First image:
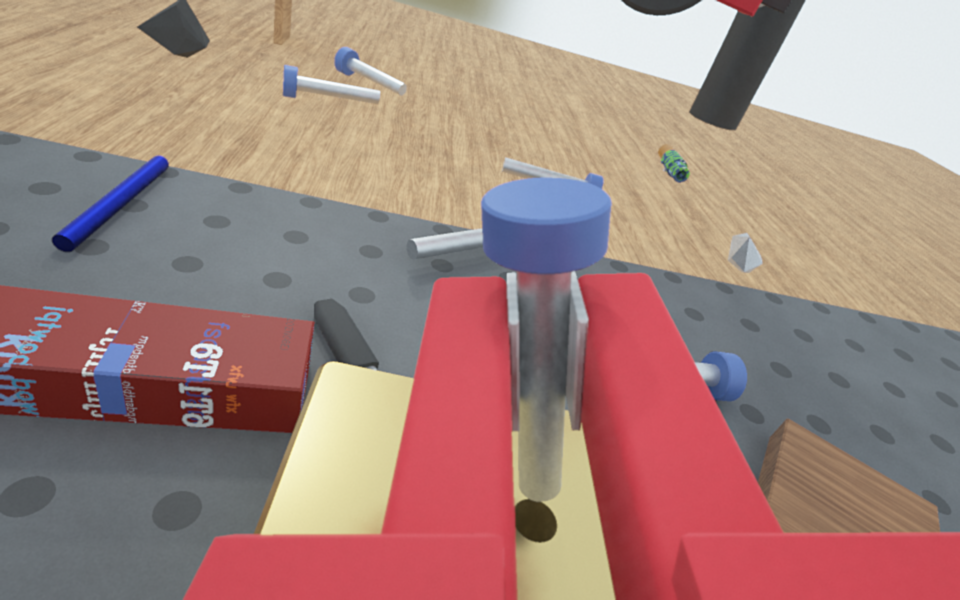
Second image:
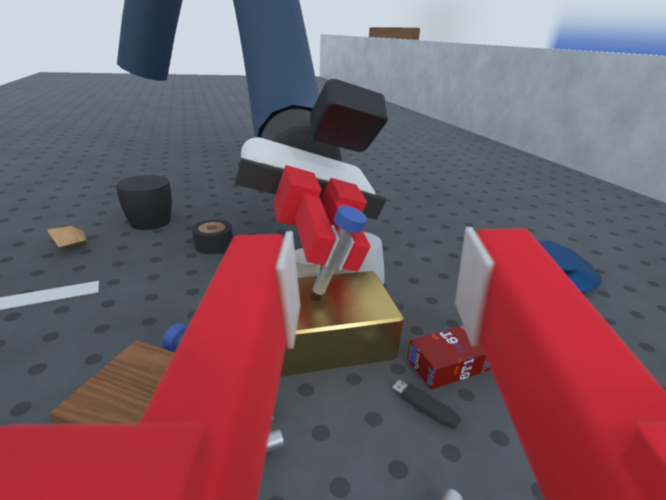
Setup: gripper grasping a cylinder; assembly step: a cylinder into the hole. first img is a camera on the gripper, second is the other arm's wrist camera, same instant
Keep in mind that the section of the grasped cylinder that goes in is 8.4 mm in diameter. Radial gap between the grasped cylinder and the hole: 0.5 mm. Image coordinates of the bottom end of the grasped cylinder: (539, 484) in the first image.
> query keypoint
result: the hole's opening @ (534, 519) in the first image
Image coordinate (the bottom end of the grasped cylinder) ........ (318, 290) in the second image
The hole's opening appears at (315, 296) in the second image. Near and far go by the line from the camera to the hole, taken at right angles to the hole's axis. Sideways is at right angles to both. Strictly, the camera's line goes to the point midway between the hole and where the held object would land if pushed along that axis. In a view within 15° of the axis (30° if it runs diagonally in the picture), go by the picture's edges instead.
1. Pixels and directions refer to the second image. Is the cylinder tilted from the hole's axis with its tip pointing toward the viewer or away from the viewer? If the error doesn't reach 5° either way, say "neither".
neither
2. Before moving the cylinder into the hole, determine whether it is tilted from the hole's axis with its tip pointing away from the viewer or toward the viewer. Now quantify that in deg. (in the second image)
away, 2°
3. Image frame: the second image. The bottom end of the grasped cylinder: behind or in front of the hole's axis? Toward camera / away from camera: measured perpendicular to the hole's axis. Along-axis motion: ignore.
in front
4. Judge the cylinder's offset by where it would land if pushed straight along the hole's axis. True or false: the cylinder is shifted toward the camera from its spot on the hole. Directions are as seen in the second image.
True
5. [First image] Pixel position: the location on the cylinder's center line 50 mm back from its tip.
(544, 253)
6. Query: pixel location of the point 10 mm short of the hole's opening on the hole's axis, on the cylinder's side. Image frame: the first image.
(551, 491)
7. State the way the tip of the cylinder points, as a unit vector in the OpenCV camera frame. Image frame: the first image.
[0.04, 0.86, 0.50]
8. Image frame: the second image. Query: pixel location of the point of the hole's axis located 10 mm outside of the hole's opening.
(315, 284)
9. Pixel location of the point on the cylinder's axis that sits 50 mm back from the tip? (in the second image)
(347, 226)
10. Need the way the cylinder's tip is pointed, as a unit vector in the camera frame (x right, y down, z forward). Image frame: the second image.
[-0.36, 0.81, 0.47]
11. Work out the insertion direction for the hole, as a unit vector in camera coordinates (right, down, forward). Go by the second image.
[-0.04, 0.88, 0.48]
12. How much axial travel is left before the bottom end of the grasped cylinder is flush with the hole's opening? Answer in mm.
7.2 mm
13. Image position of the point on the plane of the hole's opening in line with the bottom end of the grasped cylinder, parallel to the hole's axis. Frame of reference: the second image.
(318, 299)
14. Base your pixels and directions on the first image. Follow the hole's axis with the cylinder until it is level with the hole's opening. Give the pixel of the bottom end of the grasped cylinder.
(528, 504)
